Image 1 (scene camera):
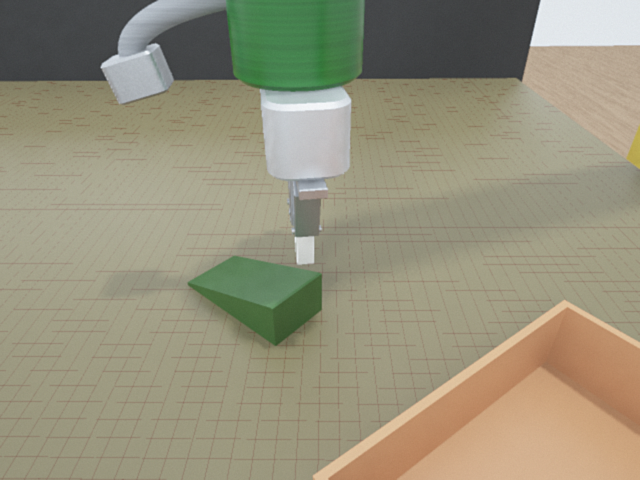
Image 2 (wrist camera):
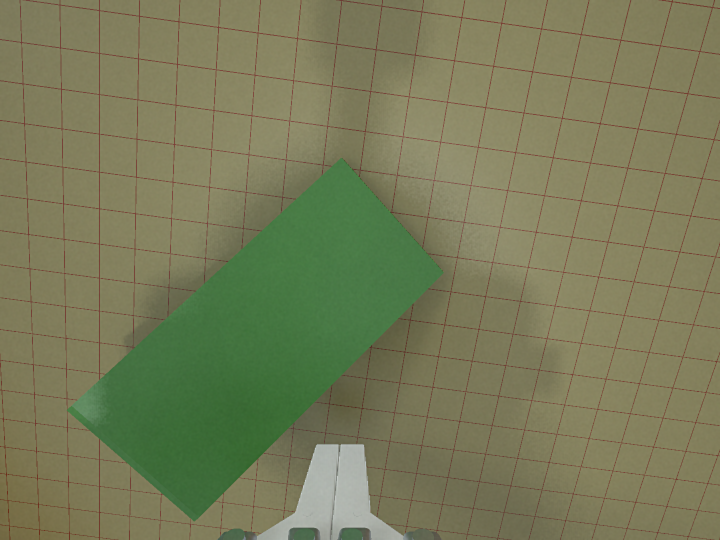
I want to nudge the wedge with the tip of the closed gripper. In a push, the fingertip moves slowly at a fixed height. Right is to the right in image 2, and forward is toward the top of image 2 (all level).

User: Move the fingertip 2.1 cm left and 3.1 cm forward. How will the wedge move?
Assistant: It slides, and turns counterclockwise by about 15° (seen from above).
